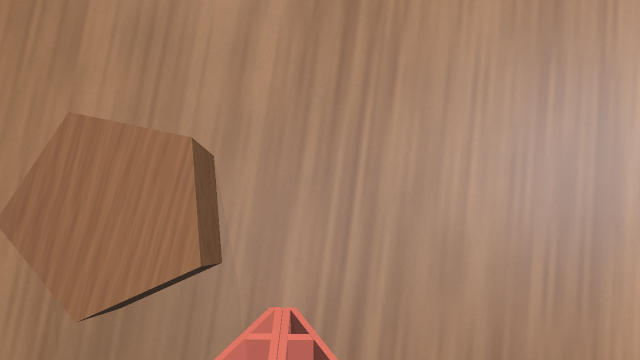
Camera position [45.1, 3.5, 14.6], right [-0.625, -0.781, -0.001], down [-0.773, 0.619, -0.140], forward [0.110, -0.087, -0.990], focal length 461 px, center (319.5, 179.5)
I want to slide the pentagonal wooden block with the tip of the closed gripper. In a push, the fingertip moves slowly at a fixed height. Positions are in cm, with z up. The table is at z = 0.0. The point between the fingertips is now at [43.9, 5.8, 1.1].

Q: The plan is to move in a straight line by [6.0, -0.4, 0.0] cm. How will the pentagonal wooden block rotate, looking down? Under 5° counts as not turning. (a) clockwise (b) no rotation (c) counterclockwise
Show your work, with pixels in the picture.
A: The push goes from [283, 329] to [167, 157].
In the picture, it goes mostly up.
The center of mass is at [127, 213].
The push's line passes right of the center of mass.
Pushing up, right of the center of mass, turns it counterclockwise.
Answer: c

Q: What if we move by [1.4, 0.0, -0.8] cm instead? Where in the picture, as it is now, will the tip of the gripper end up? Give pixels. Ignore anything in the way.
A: [257, 285]

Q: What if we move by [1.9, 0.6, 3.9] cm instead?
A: [187, 305]

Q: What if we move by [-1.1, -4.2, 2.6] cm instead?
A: [447, 269]

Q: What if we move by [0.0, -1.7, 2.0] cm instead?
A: [331, 299]
